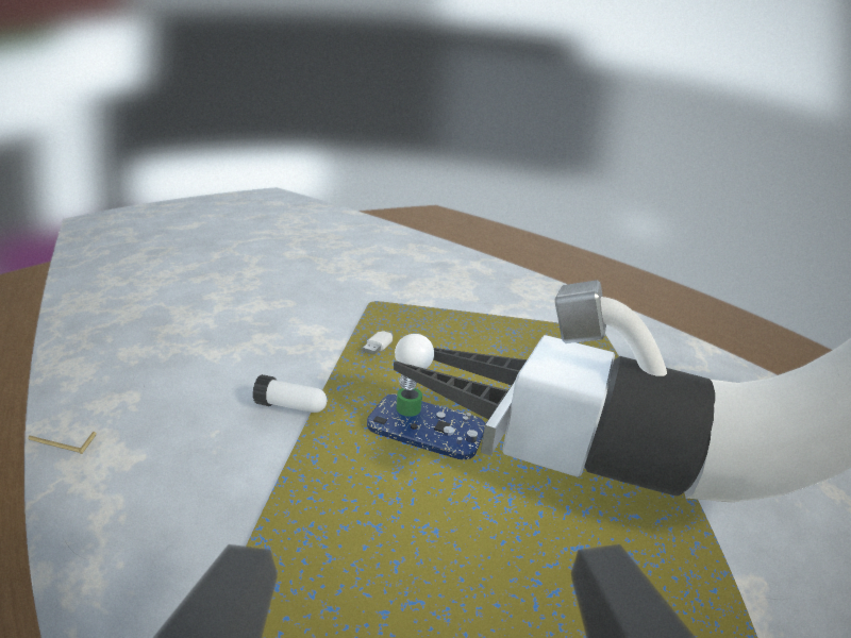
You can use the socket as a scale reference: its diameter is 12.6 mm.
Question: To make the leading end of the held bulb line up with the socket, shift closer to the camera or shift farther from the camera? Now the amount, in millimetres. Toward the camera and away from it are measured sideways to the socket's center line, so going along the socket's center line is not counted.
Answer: closer, 1 mm
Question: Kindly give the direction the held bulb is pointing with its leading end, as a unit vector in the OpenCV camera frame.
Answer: [-0.19, 0.85, 0.50]
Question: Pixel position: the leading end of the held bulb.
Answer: (407,385)
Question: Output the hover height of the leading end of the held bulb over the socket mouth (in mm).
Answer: 7 mm
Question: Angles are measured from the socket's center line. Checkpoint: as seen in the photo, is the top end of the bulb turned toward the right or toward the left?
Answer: right
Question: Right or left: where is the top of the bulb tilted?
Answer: right
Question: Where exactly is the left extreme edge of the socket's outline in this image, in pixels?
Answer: (400,393)
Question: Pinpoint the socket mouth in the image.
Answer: (409,394)
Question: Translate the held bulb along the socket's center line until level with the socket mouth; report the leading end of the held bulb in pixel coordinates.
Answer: (406,392)
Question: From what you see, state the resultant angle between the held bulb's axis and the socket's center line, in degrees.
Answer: 7 degrees
